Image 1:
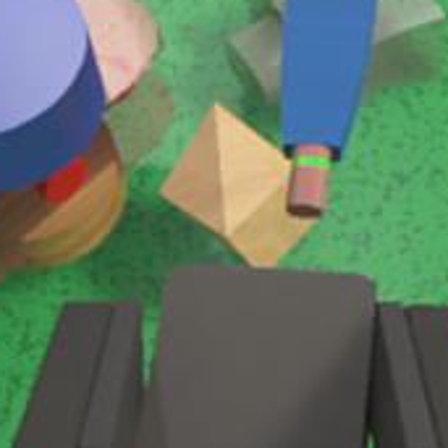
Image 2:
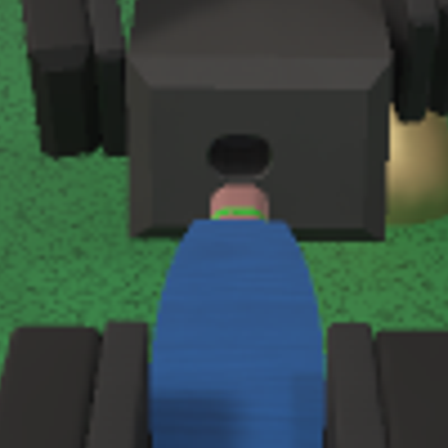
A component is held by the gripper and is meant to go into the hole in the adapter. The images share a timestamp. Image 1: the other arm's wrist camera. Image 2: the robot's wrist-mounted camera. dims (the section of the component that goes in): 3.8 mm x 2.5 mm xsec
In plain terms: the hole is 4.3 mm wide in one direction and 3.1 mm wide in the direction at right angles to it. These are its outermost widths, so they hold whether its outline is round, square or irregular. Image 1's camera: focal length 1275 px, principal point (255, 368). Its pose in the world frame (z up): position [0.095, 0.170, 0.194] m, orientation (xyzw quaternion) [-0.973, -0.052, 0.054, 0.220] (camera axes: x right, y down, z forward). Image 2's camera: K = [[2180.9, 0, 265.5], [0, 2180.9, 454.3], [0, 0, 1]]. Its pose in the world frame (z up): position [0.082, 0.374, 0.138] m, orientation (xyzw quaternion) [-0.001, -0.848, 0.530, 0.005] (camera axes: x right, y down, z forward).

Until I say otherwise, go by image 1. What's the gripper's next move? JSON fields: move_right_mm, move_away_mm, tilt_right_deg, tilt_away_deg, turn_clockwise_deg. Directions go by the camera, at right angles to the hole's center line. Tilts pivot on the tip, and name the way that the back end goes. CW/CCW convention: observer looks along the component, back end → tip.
{"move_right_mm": 0.0, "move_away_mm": 0.0, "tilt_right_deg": 0, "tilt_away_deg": 0, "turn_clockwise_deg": 0}
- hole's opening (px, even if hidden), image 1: (293, 296)
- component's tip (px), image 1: (304, 211)
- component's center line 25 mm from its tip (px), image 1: (330, 11)
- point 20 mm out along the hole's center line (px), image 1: (315, 123)
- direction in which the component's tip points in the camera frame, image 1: [-0.13, 0.89, -0.43]
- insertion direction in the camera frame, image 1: [-0.13, 0.89, -0.43]
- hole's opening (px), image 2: (240, 157)
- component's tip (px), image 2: (239, 203)
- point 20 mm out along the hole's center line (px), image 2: (238, 261)
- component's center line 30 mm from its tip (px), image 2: (237, 392)
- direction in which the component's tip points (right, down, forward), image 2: [-0.01, -0.45, 0.89]
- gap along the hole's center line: 9.4 mm
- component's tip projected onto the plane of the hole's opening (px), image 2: (240, 157)
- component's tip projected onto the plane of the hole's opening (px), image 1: (293, 296)
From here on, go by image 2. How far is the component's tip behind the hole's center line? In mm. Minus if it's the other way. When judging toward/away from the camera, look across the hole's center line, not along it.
0.0
